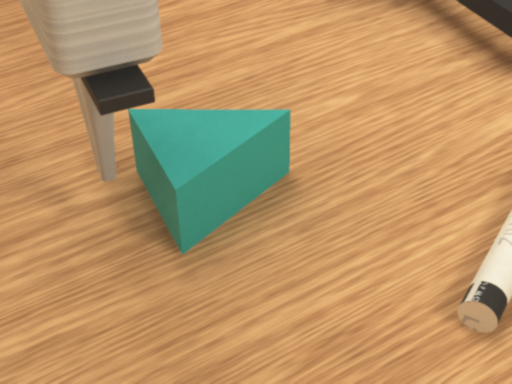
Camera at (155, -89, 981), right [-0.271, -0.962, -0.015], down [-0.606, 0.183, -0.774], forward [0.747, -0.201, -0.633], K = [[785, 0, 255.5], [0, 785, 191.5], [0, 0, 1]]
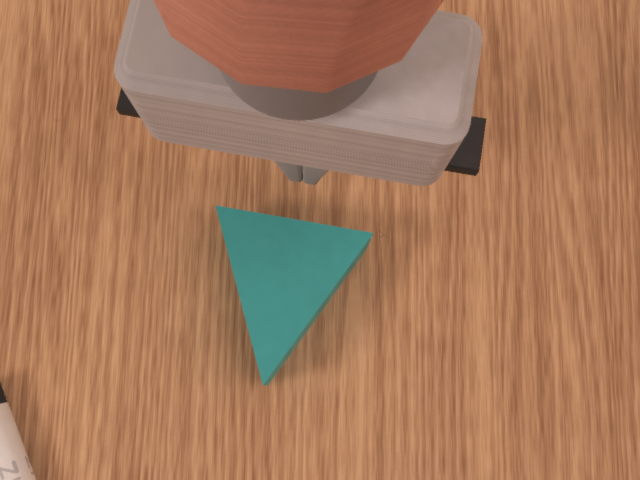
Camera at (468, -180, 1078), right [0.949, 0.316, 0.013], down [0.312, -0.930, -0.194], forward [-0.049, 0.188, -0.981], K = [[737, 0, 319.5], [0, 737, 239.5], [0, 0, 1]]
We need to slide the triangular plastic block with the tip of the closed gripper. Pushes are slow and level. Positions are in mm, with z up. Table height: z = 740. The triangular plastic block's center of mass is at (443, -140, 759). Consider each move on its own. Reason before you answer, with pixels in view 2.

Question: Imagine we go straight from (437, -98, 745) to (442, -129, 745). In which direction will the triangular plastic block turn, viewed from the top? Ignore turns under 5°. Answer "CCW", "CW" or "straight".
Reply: Center of mass: (285, 279)
Path: (303, 194) to (291, 260)
The line of the push goes through the center of mass.
That leaves almost no lever to turn it.
Answer: straight

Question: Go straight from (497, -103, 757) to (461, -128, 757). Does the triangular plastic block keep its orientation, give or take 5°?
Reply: Center of mass: (285, 279)
Path: (426, 240) to (333, 266)
The line of the push goes through the center of mass.
The fingertip meets that side 52° from head-on, so it slides along it, and the force ends up right of the center of mass.
That turns it counterclockwise.
Answer: No.

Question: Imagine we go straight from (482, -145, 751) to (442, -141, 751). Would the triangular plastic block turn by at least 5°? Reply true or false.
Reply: Center of mass: (285, 279)
Path: (364, 319) to (282, 282)
Looking along the push, its line passes 1 mm left of the center of mass.
That leaves almost no lever to turn it.
Answer: false
